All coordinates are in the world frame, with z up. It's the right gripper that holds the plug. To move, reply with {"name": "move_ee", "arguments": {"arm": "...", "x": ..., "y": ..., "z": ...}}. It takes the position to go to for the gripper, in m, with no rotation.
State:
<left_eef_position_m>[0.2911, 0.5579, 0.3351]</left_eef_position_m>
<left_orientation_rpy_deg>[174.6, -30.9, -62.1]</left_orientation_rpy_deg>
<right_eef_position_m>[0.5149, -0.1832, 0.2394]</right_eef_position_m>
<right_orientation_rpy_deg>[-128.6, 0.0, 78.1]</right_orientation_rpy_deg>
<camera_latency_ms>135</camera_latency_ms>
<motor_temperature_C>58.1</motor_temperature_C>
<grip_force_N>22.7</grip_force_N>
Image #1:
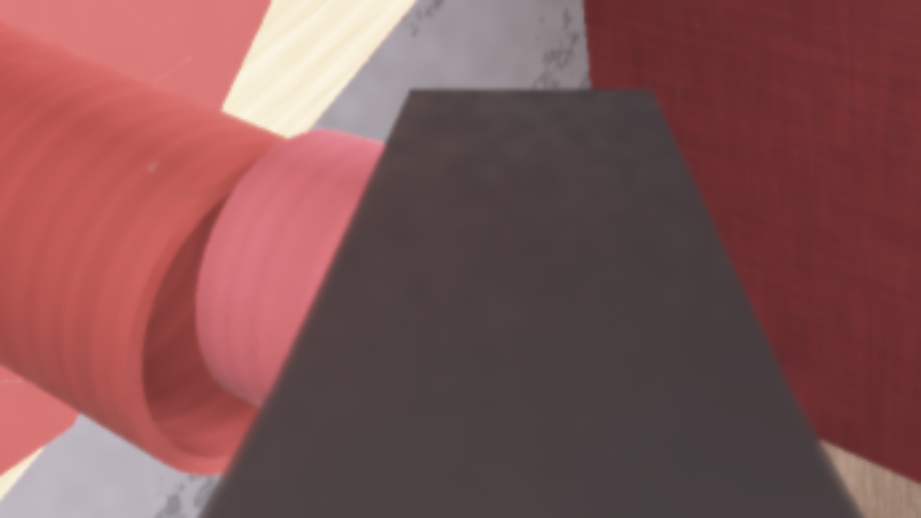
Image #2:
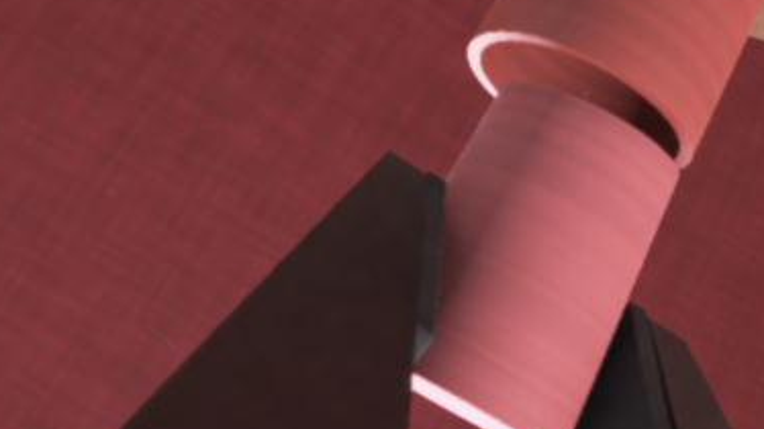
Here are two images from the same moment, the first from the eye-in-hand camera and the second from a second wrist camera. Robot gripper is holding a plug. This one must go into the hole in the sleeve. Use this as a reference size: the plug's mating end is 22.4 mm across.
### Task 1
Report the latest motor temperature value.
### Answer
58.1 C
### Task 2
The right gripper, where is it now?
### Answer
[0.5149, -0.1832, 0.2394]
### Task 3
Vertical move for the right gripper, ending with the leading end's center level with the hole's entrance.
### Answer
{"name": "move_ee", "arguments": {"arm": "right", "x": 0.5149, "y": -0.1832, "z": 0.2384}}
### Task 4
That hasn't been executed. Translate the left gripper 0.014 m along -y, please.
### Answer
{"name": "move_ee", "arguments": {"arm": "left", "x": 0.2911, "y": 0.5439, "z": 0.3351}}
